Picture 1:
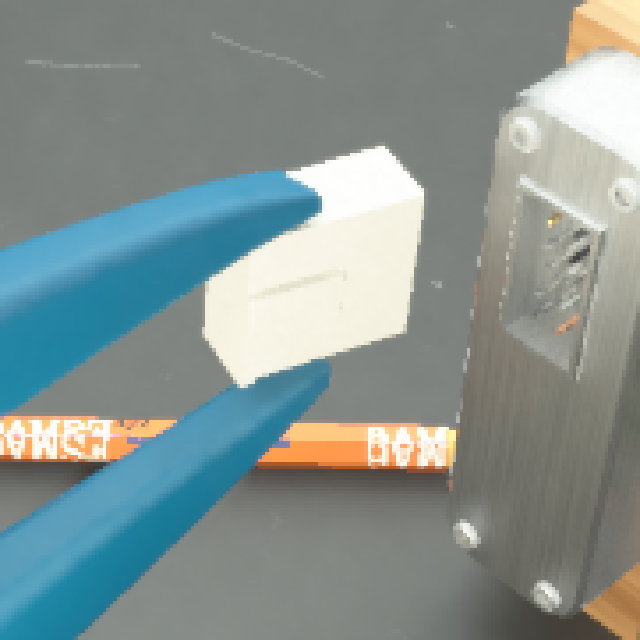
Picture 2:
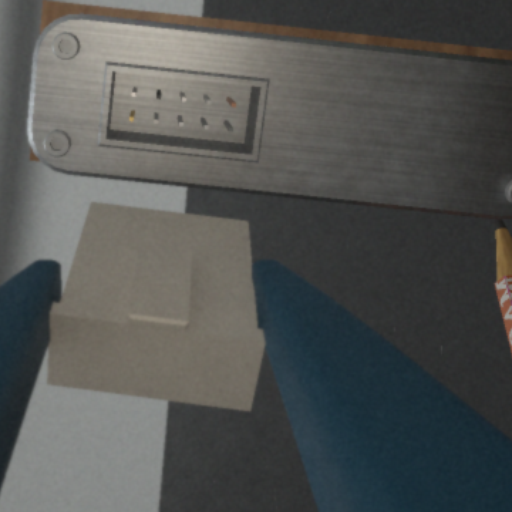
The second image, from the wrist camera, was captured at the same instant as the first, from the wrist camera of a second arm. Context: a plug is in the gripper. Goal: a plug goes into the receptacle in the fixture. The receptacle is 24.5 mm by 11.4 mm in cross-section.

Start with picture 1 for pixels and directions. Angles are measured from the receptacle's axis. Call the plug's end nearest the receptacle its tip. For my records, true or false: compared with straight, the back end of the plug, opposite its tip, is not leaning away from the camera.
False
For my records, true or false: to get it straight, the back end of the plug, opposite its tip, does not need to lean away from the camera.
True
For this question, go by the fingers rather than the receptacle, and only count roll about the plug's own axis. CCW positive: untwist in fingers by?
+6°
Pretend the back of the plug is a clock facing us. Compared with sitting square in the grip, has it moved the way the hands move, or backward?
It has moved the way the hands move, 6°.
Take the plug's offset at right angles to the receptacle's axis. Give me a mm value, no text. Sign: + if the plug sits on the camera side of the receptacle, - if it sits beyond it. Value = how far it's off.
-10
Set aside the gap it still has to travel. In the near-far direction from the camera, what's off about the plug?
It's too far from the camera.
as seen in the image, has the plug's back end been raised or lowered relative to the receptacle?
it's been raised.
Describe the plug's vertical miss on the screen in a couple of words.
Too far up
